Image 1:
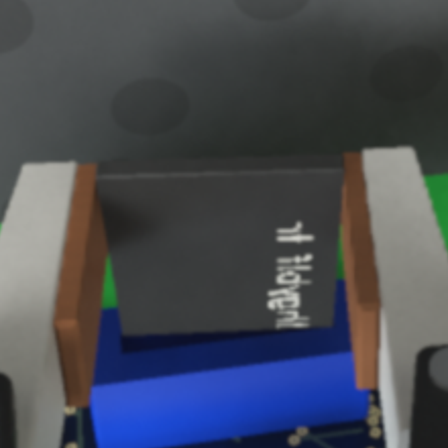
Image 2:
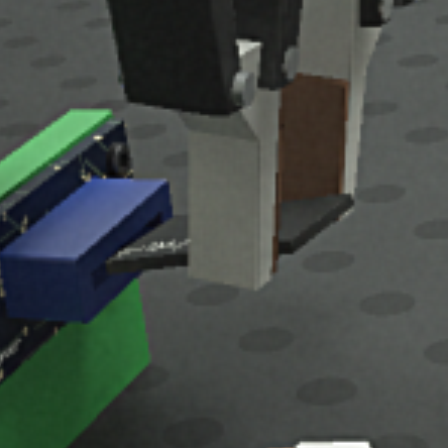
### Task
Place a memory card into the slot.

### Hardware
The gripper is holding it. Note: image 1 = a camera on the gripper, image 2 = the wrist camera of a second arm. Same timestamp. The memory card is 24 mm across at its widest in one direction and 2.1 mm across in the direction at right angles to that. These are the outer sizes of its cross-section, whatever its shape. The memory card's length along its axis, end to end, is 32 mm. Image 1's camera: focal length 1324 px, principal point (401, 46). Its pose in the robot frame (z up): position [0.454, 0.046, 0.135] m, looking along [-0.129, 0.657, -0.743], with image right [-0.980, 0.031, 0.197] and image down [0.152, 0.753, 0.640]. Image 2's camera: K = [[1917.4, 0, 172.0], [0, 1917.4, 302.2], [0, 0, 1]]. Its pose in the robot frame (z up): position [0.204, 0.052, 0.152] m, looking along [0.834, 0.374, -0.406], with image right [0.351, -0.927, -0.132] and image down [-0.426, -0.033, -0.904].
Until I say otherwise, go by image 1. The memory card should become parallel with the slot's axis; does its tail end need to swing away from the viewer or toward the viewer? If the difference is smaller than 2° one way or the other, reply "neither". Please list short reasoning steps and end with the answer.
If it were straight, the memory card would be seen about 38° from end-on
It's seen about 28° from end-on
Its tail end leans 38 - 28 = 10° toward the viewer, so its leading end points away from the viewer
Answer: Away
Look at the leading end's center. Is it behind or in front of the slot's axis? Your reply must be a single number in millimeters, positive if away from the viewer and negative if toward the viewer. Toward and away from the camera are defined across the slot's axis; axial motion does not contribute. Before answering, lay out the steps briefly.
Image 1: leading end at (228, 323), slot at (228, 329)
Image 2: leading end at (141, 244), slot at (128, 249)
Let g be the gap along the axis, d the offset away from image 1's camera, and s the offset to the right in image 1
s ≈ 0.1 mm
In image 1 it looks 0.7 mm out along the axis: 0.61 g + 0.79 d = 0.7
In image 2 it looks 2.0 mm out along the axis: 0.89 g + 0.17 d - 0.43 s = 2.0
Solving: g = 2.5 mm, d = -1.0 mm
Answer: -1.0
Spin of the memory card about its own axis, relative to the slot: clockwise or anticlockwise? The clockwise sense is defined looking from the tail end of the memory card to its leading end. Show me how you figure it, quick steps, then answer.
Across its leading end, its midline runs from (123, 328) to (332, 319)
Matched to the slot, that would run from (123, 337) to (331, 310)
So it's rolled about 6° clockwise
Answer: Clockwise
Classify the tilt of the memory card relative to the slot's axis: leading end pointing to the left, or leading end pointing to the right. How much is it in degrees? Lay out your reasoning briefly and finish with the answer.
Leading end at (228, 323)
30 mm back along its center line: (221, 176)
If it were straight, that would be at (218, 137)
The difference has a component of 1.5 px to the right
At about 10.1 px/mm, that's 1.5 / 10.1 = 0.1 mm
Its tail end leans asin(0.1 / 30) = 0° that way
Answer: 0°
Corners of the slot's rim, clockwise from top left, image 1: (120, 333), (330, 306), (334, 326), (121, 354)
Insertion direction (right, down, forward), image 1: [-0.05, 0.76, 0.64]
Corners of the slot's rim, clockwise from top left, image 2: (91, 273), (161, 210), (163, 227), (94, 291)
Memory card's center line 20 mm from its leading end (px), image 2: (253, 230)
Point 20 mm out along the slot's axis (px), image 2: (243, 256)
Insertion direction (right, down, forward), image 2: [-0.90, -0.07, 0.44]
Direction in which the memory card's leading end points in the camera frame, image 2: [-0.86, 0.09, 0.50]
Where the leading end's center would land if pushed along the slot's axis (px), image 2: (127, 243)
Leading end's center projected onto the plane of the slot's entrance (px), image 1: (229, 337)
